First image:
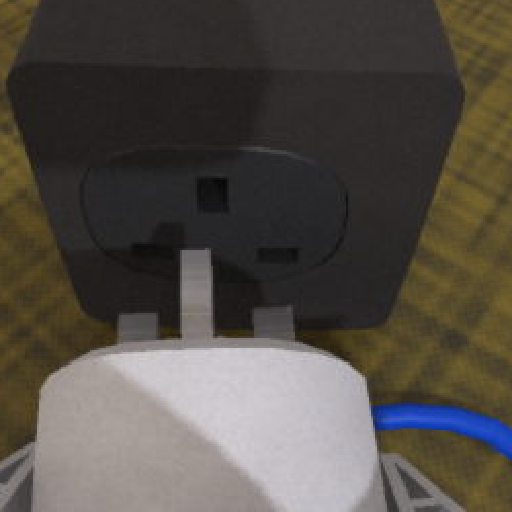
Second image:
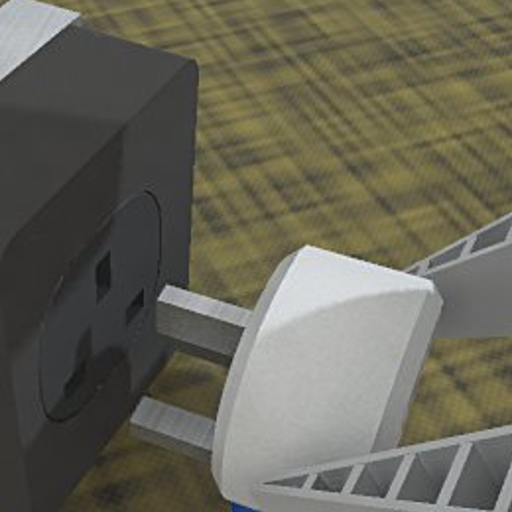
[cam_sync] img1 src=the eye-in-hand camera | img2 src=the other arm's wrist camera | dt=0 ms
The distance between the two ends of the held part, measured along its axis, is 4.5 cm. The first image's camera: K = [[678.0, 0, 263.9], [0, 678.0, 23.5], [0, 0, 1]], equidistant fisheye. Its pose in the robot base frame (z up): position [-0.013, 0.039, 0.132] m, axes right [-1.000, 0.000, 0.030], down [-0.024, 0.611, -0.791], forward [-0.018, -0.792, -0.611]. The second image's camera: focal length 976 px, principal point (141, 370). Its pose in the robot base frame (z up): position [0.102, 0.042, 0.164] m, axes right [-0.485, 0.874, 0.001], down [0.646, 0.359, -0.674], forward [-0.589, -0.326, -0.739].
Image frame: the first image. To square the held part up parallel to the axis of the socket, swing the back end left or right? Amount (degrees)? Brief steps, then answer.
Tip at (201, 286)
30 mm back along its center line: (208, 473)
If it were straight, that would be at (189, 472)
The difference has a component of 18.2 px right
At about 7.62 px/mm, that's 18.2 / 7.62 = 2.4 mm
Its back end leans asin(2.4 / 30) = 5° that way, so its tip points left
=> Left, 5 degrees
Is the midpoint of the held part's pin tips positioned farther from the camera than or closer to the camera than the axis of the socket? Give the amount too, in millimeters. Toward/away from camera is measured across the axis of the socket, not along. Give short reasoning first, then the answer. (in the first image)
The first image: tip at (201, 286), socket at (213, 223)
The second image: tip at (159, 337), socket at (104, 307)
Let g be the gap along the axis, d the offset away from the first image's camera, and s the offset to the right in the first image
s ≈ -1.4 mm
In the first image it looks 10.1 mm out along the axis: 0.82 g + 0.58 d = 10.1
In the second image it looks 1.3 mm across the axis (down is positive): 0.71 d - 0.7 s = 1.3
Solving: g = 12.0 mm, d = 0.5 mm
=> Farther, 0.5 mm
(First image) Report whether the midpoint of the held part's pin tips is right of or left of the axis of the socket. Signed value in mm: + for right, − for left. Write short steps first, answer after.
Tip at (201, 286), socket at (213, 223)
Gap along the axis ≈ 12.1 mm
Pushed straight in, it lands at (205, 224)
Its miss has a component of 8.3 px left
Scale that way ≈ 6.06 px/mm
Offset = 8.3 / 6.06 = 1.4 mm
=> -1.4
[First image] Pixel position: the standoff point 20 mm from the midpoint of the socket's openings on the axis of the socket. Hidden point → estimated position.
(207, 330)
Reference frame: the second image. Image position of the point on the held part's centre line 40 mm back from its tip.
(378, 408)
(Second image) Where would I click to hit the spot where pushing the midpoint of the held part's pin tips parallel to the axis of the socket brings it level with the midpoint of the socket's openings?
(100, 314)
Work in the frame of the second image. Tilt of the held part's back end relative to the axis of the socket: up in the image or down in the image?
Up
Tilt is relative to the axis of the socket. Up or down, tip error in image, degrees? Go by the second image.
Down 3°
